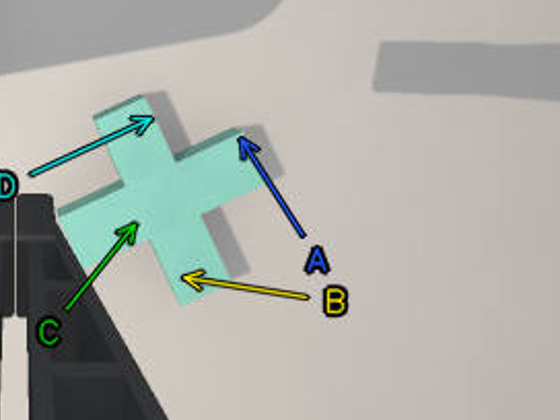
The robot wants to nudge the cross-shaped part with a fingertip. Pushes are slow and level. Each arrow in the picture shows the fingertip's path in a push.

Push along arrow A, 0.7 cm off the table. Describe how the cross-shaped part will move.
It slides, and turns counterclockwise by about 30° (seen from above).
